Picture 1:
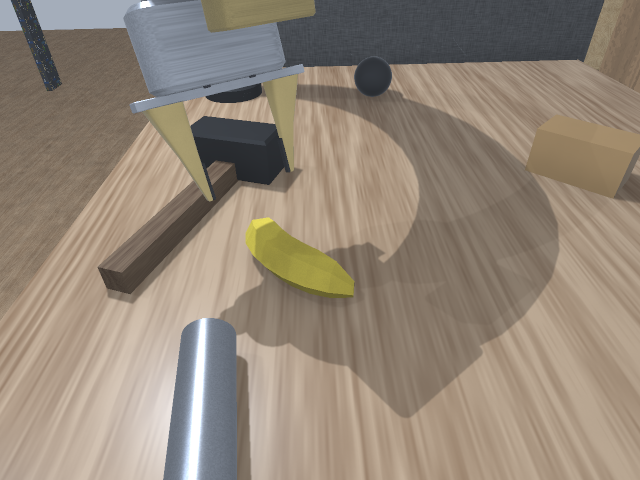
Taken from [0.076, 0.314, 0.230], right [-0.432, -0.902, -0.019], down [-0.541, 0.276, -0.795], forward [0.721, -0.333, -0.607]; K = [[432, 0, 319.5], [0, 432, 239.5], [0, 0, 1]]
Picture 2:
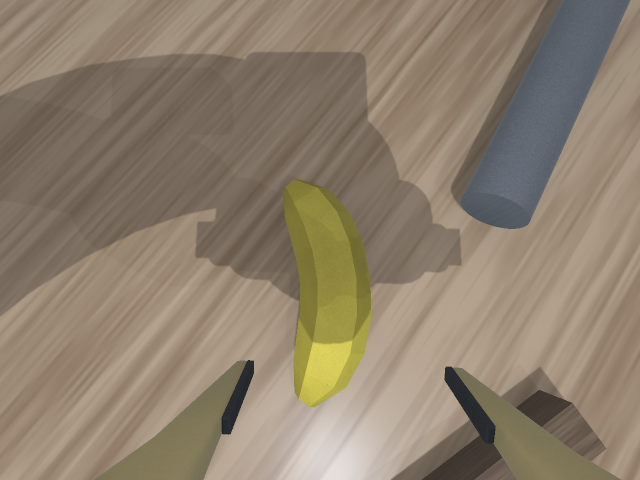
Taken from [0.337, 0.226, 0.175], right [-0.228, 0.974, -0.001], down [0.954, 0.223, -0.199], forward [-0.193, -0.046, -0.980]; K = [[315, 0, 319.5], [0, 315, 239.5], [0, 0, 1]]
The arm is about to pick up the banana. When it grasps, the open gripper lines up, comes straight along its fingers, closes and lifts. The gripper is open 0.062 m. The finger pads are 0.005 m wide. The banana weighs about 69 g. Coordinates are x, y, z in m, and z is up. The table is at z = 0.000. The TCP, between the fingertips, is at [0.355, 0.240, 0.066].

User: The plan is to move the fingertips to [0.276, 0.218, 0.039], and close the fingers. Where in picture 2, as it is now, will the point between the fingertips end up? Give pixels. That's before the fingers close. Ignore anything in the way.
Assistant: [332, 170]

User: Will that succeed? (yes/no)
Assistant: no

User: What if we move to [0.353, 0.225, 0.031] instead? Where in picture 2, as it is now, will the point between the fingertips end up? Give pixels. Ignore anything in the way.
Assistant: [308, 340]
